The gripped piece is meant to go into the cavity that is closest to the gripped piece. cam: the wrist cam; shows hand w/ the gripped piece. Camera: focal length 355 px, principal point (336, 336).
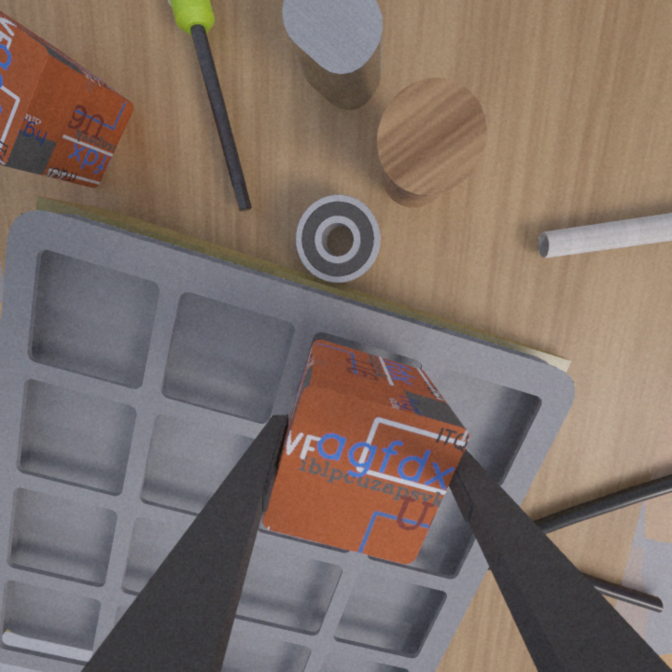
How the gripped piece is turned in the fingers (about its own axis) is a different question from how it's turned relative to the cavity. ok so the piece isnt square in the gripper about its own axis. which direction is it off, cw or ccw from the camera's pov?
cw
